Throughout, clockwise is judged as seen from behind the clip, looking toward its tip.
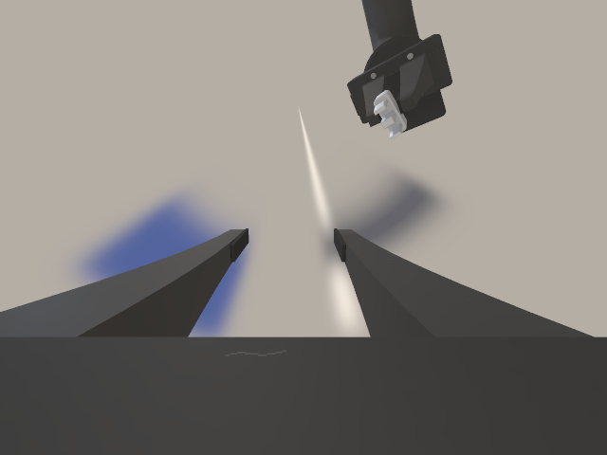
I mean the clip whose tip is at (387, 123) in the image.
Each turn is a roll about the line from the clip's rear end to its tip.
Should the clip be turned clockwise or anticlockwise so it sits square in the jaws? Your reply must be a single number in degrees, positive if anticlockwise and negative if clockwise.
10
